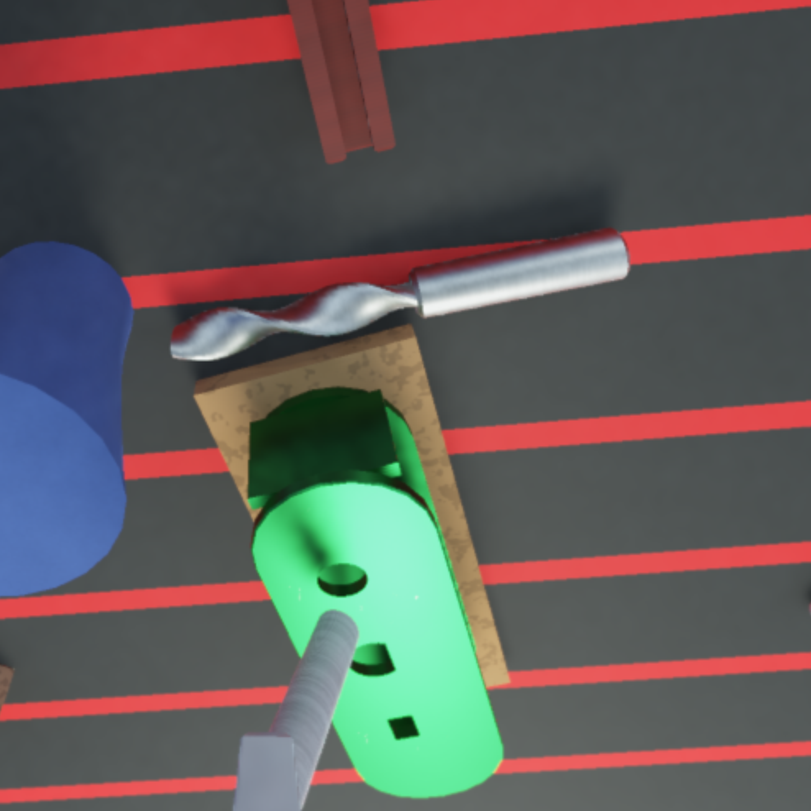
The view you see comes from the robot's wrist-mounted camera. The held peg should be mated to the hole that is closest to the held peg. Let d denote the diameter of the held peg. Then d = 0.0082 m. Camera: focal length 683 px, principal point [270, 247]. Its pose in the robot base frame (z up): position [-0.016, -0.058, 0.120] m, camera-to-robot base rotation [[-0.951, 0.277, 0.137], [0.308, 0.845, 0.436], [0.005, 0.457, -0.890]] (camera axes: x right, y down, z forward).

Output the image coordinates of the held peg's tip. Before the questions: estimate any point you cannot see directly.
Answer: [339, 625]

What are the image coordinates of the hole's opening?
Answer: [342, 580]

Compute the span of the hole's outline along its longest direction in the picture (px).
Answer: 52

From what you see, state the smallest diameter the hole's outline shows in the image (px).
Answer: 34

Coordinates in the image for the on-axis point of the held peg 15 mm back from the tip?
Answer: [316, 684]

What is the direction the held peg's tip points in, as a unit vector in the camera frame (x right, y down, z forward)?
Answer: [0.35, -0.16, 0.92]

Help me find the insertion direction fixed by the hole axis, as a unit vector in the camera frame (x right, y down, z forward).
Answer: [-0.01, -0.46, 0.89]

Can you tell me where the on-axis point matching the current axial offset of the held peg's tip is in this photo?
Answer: [345, 609]

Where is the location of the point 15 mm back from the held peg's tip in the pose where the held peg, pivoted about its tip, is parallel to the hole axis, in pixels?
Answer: [348, 708]

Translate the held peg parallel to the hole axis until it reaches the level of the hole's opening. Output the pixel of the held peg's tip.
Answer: [336, 596]

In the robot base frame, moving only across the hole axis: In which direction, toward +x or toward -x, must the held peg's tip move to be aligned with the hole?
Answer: -x

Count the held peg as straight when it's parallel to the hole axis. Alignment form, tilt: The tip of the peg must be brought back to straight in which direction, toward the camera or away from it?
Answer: The tip must be brought back 20° toward the camera.

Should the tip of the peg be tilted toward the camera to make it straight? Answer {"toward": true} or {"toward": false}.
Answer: {"toward": true}

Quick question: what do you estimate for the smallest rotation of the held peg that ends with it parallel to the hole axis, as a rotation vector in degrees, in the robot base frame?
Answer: [-22, -15, 0]

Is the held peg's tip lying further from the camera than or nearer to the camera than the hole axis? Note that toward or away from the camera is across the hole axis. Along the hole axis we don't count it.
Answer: further

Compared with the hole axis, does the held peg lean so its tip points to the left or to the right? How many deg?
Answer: 19° right

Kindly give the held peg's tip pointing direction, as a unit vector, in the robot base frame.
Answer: [-0.25, 0.38, -0.89]
